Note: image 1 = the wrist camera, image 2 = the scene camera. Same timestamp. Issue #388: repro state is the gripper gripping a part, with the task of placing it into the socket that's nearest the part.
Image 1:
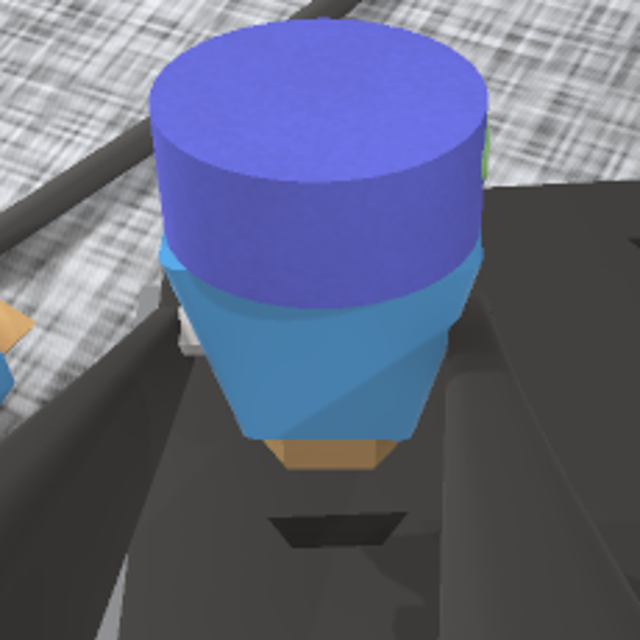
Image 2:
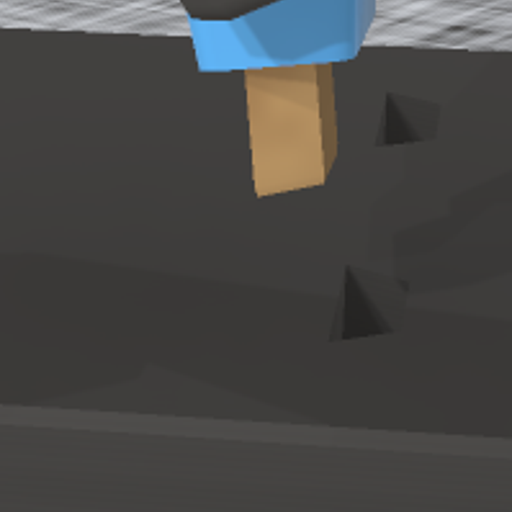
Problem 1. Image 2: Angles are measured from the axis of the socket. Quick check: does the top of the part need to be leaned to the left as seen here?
No.
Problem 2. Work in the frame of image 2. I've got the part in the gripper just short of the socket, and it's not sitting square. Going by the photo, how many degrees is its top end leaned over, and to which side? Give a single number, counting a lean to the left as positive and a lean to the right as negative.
7°
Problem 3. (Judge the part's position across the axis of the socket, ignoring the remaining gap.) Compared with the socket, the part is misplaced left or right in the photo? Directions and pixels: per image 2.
Left
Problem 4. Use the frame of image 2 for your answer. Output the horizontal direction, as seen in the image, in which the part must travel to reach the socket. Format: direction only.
right
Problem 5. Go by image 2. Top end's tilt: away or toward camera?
away
